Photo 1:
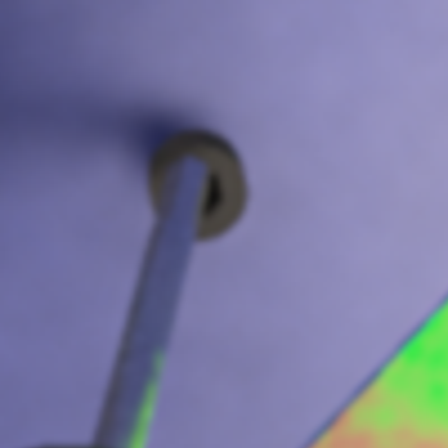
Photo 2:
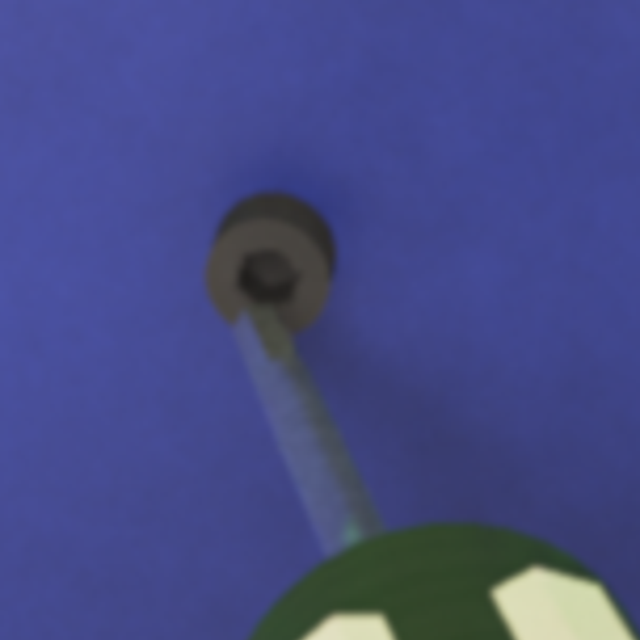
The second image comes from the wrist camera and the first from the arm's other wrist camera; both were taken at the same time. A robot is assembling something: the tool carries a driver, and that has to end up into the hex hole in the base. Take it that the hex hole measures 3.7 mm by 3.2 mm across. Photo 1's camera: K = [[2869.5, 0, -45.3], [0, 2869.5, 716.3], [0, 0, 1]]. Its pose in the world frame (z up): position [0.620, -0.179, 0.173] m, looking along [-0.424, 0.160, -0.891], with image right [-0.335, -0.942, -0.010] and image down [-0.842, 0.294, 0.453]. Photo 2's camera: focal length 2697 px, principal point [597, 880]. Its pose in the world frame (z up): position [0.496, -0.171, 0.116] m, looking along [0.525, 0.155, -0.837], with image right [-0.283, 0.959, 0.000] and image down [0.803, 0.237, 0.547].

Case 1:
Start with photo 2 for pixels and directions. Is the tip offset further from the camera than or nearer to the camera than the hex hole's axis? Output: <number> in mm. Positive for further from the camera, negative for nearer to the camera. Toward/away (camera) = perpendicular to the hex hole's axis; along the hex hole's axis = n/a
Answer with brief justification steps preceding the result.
Photo 2: tip at [259, 327], hex hole at [267, 280]
Photo 1: tip at [189, 174], hex hole at [199, 194]
Let g be the gap along the axis, d the offset away from photo 2's camera, and s the offset to the right in photo 2
s ≈ 0.3 mm
In photo 2 it looks 2.7 mm out along the axis: 0.37 g + 0.93 d = 2.7
In photo 1 it looks -1.6 mm out along the axis: 0.29 g - 0.95 d + 0.05 s = -1.6
Solving: g = 1.7 mm, d = 2.2 mm
Answer: +2.2

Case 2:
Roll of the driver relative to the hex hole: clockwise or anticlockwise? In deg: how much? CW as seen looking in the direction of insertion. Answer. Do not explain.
clockwise, 14 degrees

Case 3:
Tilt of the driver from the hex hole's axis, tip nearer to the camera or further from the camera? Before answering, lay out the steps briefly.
Tip at [259, 327]
30 mm back along its center line: [347, 523]
If it were straight, that would be at [194, 558]
The difference has a component of 68.2 px nearer to the camera
At about 18.35 px/mm, that's 68.2 / 18.35 = 3.7 mm
Its rear end leans asin(3.7 / 30) = 7° that way, so its tip points further from the camera
Answer: further

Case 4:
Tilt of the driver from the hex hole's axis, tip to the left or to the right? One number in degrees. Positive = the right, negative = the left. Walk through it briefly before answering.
Tip at [259, 327]
30 mm back along its center line: [347, 523]
If it were straight, that would be at [194, 558]
The difference has a component of 137.3 px to the right
At about 20.71 px/mm, that's 137.3 / 20.71 = 6.6 mm
Its rear end leans asin(6.6 / 30) = 13° that way, so its tip points to the left
Answer: -13
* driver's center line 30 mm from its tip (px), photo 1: [133, 383]
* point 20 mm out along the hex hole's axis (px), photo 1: [218, 280]
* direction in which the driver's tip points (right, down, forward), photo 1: [0.18, -0.60, 0.78]
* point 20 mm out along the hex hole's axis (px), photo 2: [227, 419]
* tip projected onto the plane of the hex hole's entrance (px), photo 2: [262, 316]
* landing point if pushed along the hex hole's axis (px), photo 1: [187, 167]
